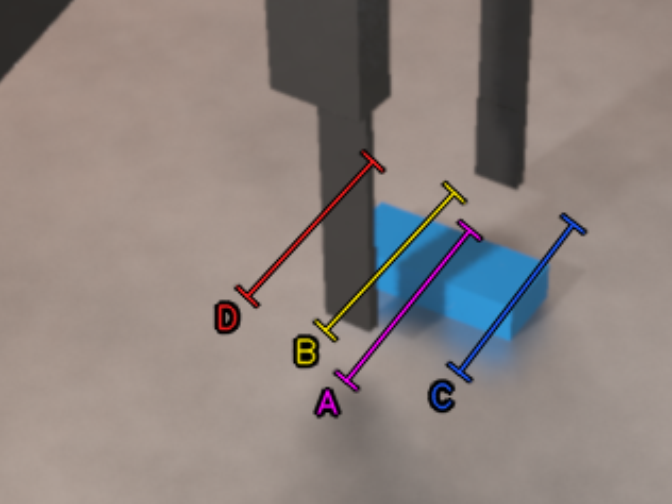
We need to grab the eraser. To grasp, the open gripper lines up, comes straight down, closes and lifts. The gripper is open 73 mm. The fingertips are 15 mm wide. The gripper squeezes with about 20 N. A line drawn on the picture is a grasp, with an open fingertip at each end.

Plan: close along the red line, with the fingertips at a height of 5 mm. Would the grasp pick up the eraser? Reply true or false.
false
